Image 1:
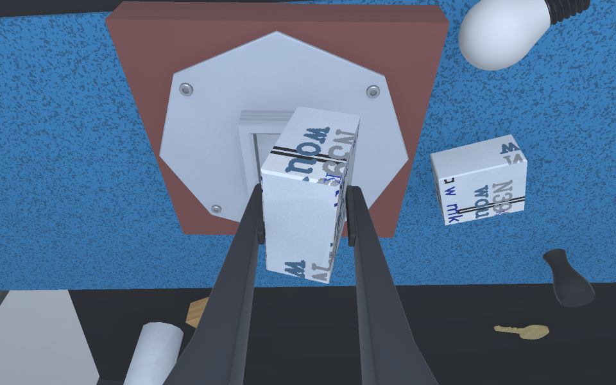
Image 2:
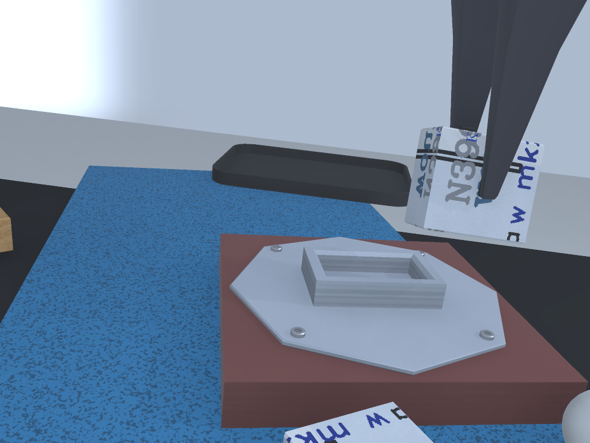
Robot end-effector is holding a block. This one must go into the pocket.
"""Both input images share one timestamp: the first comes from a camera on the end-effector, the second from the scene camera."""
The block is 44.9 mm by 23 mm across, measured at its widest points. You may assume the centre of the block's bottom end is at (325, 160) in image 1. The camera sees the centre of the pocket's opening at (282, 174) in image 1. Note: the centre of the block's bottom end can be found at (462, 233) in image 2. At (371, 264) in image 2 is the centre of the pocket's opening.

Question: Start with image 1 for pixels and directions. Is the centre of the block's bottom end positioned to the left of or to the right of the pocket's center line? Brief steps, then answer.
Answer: Leading end at (325, 160), pocket at (282, 174)
Gap along the axis ≈ 25.0 mm
Pushed straight in, it lands at (324, 124)
Its miss has a component of 39.5 px to the right
Scale that way ≈ 2.11 px/mm
Offset = 39.5 / 2.11 = 18.7 mm
Answer: right
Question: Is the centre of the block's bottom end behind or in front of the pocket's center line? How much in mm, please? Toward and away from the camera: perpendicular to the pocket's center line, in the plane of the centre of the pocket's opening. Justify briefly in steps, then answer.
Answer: Image 1: leading end at (325, 160), pocket at (282, 174)
Image 2: leading end at (462, 233), pocket at (371, 264)
Let g be the gap along the axis, d the offset away from image 1's camera, and s the offset to the right in image 1
s ≈ 18.7 mm
In image 1 it looks -7.3 mm out along the axis: 0.68 g + 0.73 d - 0.05 s = -7.3
In image 2 it looks 19.5 mm out along the axis: 0.92 g - 0.11 d - 0.38 s = 19.5
Solving: g = 25.1 mm, d = -32.1 mm
Answer: in front, 32.1 mm
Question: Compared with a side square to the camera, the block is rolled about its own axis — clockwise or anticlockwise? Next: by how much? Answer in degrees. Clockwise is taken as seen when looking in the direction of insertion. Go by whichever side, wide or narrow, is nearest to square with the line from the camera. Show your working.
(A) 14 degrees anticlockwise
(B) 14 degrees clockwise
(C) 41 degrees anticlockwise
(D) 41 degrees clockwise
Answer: Across its leading end, its midline runs from (299, 156) to (352, 165)
Square to the camera, that would run from (300, 151) to (350, 170)
So it's rolled about 14° anticlockwise
Answer: A
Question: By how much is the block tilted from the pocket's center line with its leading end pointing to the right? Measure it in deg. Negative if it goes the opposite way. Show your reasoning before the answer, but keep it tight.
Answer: Leading end at (325, 160)
30 mm back along its center line: (306, 209)
If it were straight, that would be at (326, 218)
The difference has a component of 20.6 px to the left
At about 2.93 px/mm, that's 20.6 / 2.93 = 7.0 mm
Its tail end leans asin(7.0 / 30) = 13° that way, so its leading end points to the right
Answer: 13
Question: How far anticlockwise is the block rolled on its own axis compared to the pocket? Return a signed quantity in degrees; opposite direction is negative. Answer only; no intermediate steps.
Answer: -1
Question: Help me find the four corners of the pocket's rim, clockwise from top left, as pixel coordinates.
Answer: (252, 136), (308, 137), (308, 207), (261, 206)
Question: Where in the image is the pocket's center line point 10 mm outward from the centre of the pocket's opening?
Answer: (281, 188)
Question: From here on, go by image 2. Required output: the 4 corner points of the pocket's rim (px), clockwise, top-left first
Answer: (317, 251), (411, 254), (429, 277), (327, 274)
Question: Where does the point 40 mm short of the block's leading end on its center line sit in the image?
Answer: (480, 139)
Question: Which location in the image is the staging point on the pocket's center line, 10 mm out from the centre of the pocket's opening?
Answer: (375, 244)
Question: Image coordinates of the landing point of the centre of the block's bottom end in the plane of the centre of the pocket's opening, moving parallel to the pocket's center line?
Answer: (451, 285)
